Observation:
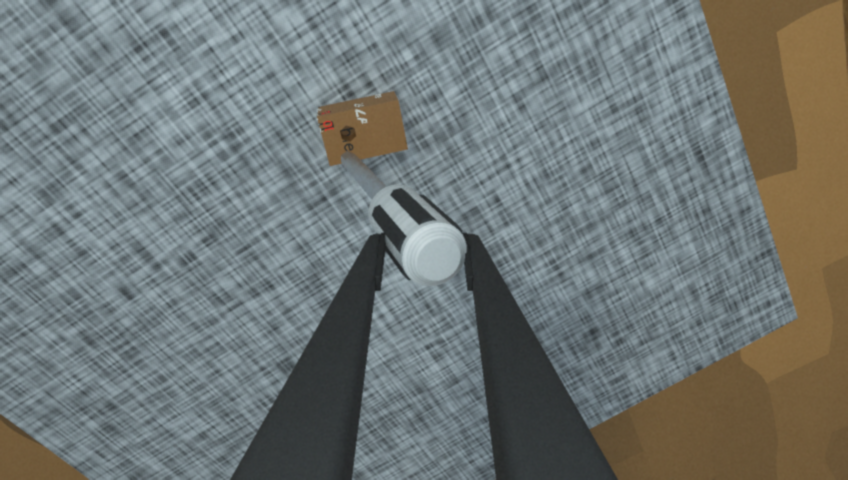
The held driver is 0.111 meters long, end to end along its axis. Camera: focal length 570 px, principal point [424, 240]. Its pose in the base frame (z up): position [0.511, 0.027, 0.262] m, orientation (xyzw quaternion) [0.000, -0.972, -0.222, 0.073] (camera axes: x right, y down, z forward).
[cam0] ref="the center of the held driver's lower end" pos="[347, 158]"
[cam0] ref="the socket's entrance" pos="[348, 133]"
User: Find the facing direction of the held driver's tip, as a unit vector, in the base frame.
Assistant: [0.19, 0.07, -0.98]
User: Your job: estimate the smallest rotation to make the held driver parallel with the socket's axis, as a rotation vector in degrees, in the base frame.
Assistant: [-4, 11, 0]
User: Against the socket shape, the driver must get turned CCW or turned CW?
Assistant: CCW
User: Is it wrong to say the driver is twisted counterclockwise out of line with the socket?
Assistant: Yes
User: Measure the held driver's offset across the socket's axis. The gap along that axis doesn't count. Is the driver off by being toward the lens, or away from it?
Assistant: Away from the lens, 8.7 mm.
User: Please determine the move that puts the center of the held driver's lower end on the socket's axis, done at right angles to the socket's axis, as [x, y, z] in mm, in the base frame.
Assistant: [-0.5, -8.7, 0.0]
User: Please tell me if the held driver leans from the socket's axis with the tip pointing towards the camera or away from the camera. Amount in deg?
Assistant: 3 degrees away
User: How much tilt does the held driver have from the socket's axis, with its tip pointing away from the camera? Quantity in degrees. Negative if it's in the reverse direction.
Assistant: +3
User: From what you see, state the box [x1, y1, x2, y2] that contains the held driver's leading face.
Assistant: [341, 151, 353, 164]
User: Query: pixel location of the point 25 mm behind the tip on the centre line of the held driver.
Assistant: [361, 173]
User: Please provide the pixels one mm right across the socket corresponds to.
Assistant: 2.3
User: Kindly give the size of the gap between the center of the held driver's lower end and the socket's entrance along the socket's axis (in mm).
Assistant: 7.4
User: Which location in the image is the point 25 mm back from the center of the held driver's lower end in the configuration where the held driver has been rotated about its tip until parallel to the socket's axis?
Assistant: [349, 178]
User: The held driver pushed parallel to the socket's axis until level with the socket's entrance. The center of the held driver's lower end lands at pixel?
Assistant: [347, 153]
